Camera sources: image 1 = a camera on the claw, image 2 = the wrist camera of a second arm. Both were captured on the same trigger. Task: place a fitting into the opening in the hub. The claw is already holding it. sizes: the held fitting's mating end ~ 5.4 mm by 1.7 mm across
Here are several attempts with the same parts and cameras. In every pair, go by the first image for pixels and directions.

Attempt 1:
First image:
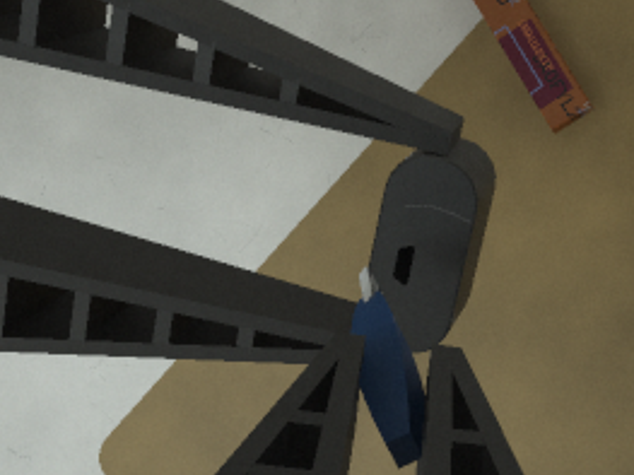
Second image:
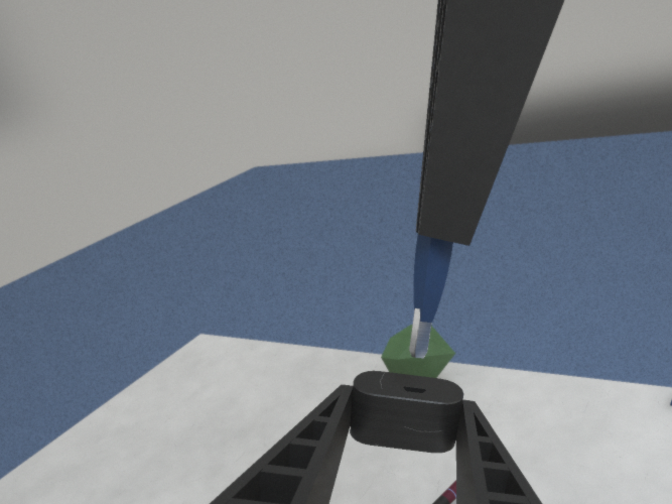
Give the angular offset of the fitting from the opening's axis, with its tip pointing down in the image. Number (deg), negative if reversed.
-5
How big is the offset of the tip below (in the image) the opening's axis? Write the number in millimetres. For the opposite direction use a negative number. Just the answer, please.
-0.6
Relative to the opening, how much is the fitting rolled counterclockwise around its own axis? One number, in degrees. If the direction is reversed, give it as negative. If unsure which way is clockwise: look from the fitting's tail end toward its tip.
36
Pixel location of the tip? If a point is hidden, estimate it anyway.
x=369, y=280
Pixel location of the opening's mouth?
x=403, y=264
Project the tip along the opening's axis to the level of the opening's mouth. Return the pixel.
x=388, y=259

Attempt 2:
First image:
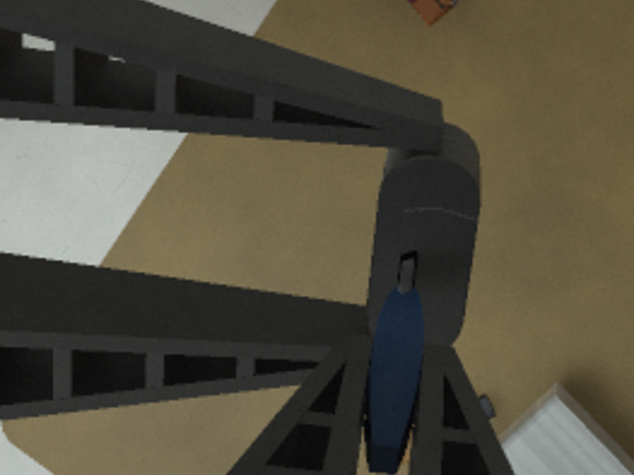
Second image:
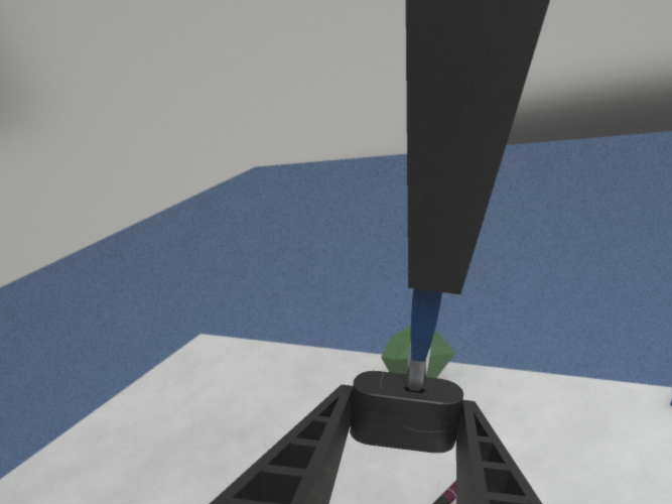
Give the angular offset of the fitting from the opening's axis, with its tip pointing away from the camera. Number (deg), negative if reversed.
0
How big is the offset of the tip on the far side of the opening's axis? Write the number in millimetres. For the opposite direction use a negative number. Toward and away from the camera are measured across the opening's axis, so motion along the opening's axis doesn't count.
0.0
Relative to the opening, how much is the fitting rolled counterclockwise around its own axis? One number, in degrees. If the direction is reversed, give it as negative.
0
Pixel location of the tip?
x=407, y=270
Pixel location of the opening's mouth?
x=407, y=270
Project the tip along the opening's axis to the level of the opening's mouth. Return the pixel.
x=407, y=270

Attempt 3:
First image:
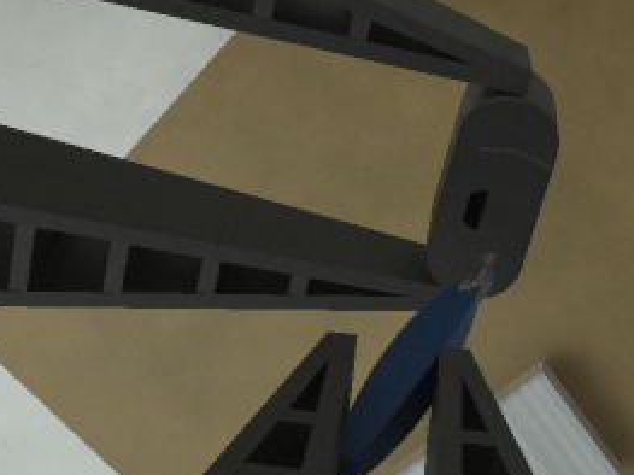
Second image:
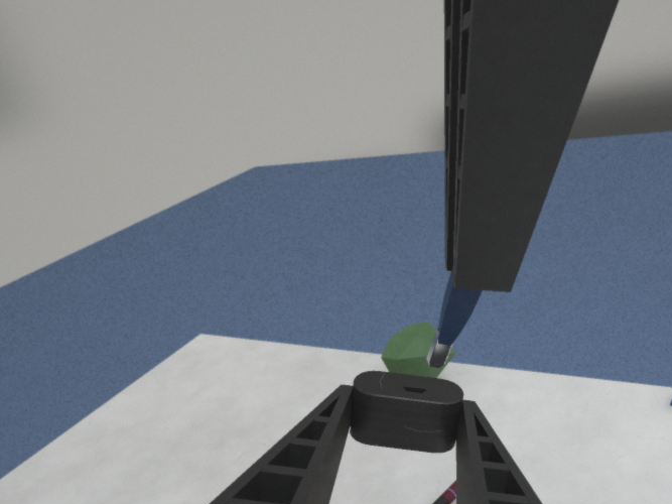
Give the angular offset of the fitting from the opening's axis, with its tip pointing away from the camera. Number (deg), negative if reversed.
-4
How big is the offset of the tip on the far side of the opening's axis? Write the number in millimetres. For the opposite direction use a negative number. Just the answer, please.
5.3
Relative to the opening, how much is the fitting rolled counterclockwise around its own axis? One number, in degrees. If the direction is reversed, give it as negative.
8
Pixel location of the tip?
x=491, y=263
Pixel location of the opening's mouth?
x=474, y=209
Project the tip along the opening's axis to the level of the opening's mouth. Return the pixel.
x=491, y=246

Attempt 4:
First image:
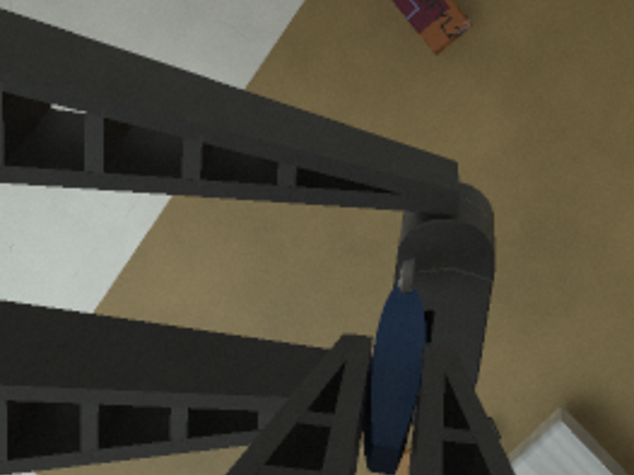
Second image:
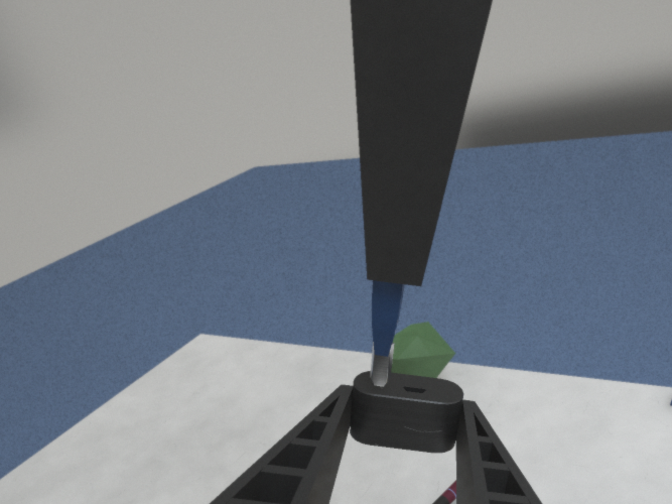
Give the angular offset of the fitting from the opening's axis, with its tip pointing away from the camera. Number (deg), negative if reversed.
0
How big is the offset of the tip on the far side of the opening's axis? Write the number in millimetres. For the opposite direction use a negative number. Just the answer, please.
-9.4
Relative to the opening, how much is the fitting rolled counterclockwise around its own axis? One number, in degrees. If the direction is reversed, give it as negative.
-3
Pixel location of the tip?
x=407, y=270
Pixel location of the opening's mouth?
x=424, y=328
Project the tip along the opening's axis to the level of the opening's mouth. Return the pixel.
x=408, y=264

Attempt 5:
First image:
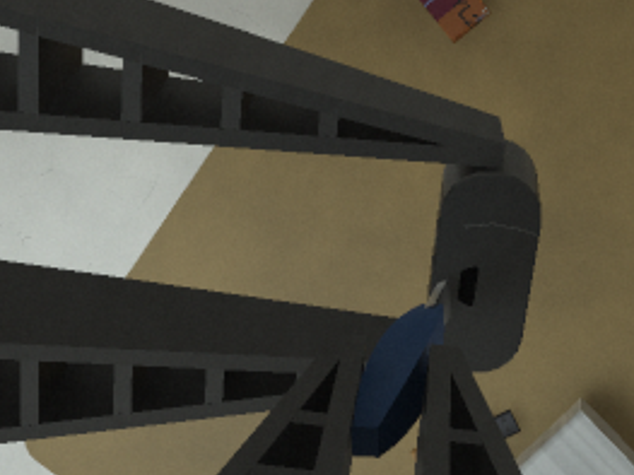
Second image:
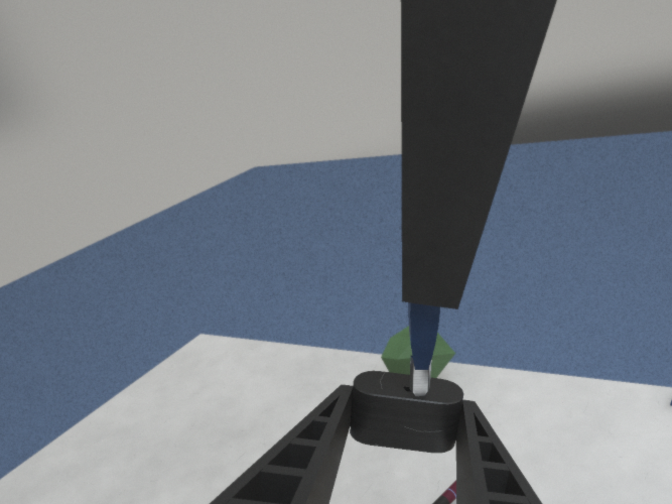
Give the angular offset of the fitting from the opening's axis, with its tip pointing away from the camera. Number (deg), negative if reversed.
5
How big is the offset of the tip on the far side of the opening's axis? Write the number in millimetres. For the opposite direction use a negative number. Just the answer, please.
1.2
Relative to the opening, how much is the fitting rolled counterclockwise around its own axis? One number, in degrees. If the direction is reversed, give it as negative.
10
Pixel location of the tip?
x=445, y=294
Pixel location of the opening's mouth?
x=467, y=286
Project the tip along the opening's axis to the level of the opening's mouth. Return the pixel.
x=445, y=293
